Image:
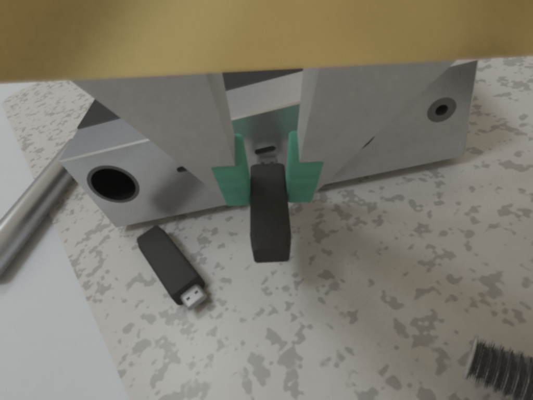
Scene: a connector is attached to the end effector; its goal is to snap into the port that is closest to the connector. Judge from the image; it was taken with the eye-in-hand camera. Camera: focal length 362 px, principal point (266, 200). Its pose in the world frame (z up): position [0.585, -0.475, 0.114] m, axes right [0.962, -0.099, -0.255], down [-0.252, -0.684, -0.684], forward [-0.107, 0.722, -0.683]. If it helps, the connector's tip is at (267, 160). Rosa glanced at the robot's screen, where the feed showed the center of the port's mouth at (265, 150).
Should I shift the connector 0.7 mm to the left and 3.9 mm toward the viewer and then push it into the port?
Not yet. Roll the connector 13° anticlockwise, as seen from its rear end. Then make that move, and push it straight in.
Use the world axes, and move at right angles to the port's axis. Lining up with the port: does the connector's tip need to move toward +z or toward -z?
+z
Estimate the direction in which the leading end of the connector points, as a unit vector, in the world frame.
[0.08, 1.00, 0.01]
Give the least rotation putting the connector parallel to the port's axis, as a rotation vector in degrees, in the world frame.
[-1, 0, 0]
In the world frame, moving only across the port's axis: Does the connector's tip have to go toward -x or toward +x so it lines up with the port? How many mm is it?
0.2 mm +x
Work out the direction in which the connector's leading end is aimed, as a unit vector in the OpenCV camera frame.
[-0.03, -0.71, 0.70]
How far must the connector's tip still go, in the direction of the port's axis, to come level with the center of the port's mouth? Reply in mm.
1.3 mm
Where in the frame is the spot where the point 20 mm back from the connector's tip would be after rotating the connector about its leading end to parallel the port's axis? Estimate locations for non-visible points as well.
(268, 194)
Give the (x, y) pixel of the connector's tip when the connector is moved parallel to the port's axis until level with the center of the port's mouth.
(267, 158)
